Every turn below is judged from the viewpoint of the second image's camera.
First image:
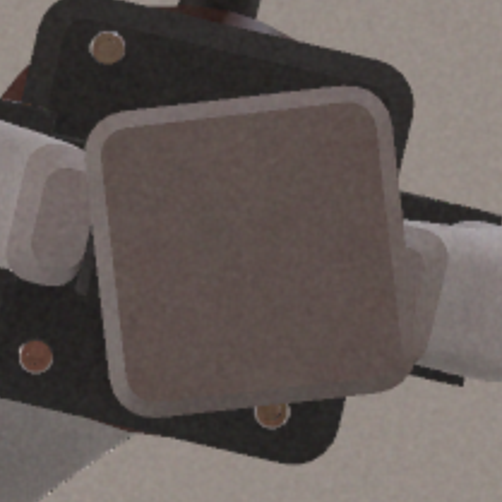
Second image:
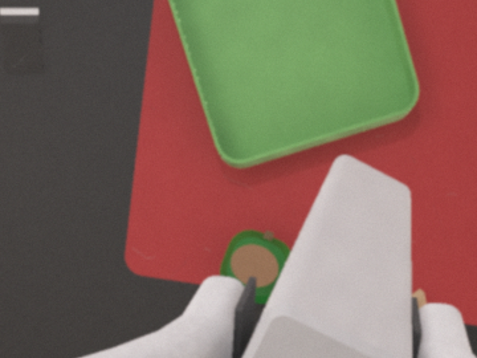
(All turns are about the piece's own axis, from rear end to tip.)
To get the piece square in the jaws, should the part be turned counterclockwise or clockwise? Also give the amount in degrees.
19.7° counterclockwise
